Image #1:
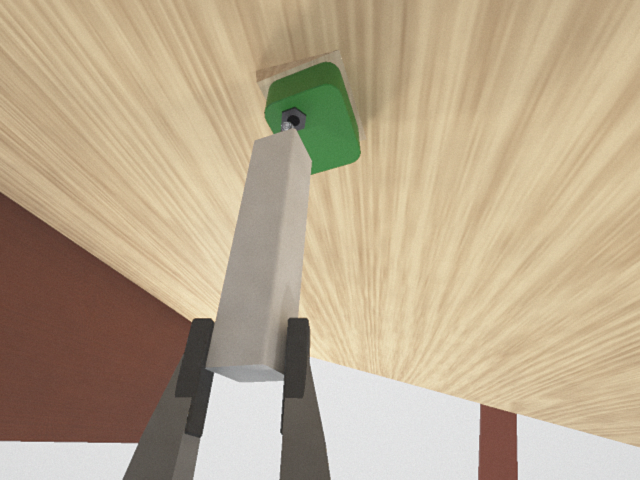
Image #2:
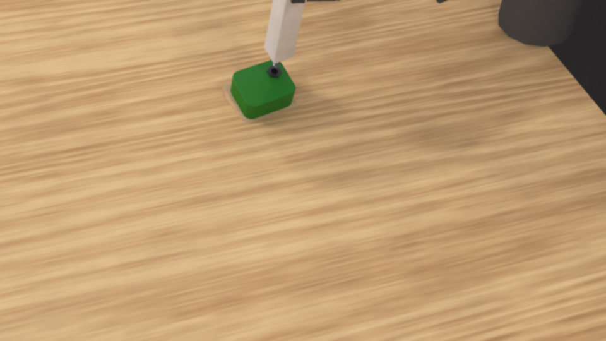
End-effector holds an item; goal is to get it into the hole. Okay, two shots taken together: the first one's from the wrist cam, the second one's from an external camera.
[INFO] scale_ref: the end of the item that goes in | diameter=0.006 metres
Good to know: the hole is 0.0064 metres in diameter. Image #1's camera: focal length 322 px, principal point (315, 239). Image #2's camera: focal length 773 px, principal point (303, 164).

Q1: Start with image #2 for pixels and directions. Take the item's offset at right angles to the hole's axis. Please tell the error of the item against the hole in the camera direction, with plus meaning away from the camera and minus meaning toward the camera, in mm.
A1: +2.7 mm

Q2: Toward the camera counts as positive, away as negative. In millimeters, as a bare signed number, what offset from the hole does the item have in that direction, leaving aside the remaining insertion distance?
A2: -2.7
